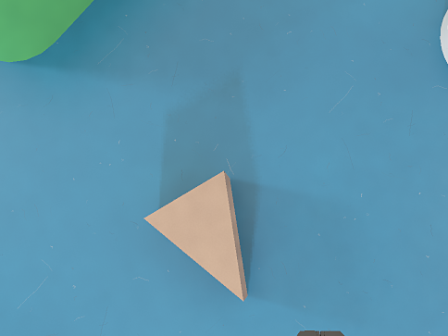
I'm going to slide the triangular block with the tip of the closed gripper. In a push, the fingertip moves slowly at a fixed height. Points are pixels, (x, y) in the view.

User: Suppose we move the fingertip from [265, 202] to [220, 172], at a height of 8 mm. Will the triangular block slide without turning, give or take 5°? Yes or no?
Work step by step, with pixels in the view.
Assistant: In the view, it goes mostly left.
The center of mass is at [207, 229].
The push's line passes above the center of mass.
Pushing left, above the center of mass, turns it counterclockwise.
Answer: No
